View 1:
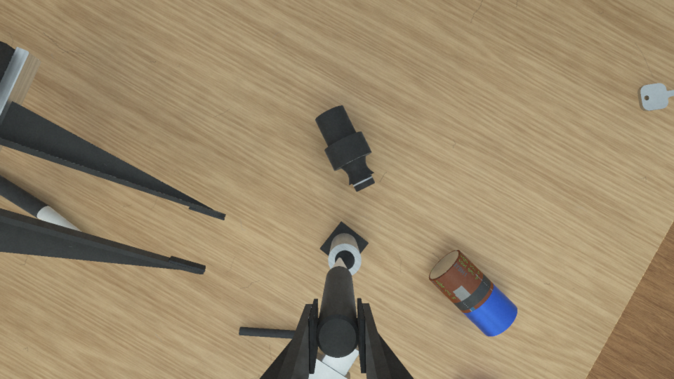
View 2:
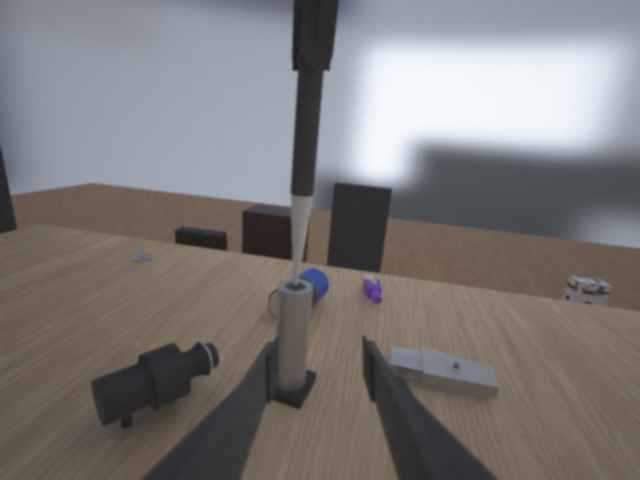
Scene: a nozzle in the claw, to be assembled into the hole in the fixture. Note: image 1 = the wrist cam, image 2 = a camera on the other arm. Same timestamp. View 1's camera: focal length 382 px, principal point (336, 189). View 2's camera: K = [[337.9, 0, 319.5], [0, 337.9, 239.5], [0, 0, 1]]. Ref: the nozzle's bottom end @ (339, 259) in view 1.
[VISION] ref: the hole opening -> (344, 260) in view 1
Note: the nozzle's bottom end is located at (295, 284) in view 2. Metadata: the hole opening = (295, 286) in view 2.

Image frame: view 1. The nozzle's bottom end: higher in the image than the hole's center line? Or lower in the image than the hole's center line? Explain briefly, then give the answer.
Tip at (339, 259), hole at (344, 260)
Gap along the axis ≈ 2.9 mm
Pushed straight in, it lands at (339, 258)
Its miss has a component of 1.5 px toward the top of the picture
Scale that way ≈ 1.58 px/mm
Offset = 1.5 / 1.58 = 0.9 mm
=> higher
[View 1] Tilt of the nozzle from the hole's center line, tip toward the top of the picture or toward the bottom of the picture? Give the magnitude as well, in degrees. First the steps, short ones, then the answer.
Tip at (339, 259)
50 mm back along its center line: (339, 277)
If it were straight, that would be at (339, 276)
The difference has a component of 0.9 px toward the bottom of the picture
At about 2.03 px/mm, that's 0.9 / 2.03 = 0.4 mm
Its back end leans asin(0.4 / 50) = 0° that way
=> 0°
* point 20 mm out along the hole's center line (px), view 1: (345, 266)
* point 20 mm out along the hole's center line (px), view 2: (297, 254)
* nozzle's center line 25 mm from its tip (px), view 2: (298, 243)
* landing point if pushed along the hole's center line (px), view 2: (295, 288)
